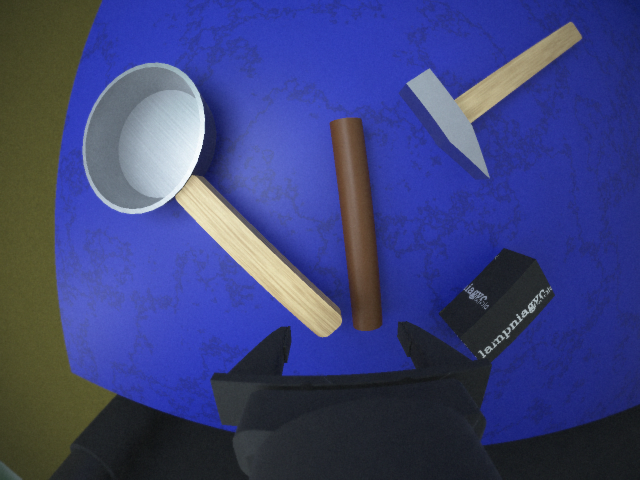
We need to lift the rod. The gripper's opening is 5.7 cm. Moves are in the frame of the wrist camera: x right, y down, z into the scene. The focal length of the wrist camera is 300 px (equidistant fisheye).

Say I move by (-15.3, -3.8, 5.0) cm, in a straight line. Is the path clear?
Yes

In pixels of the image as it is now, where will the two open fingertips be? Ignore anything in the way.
(112, 254) and (169, 253)

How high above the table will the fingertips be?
2.7 cm
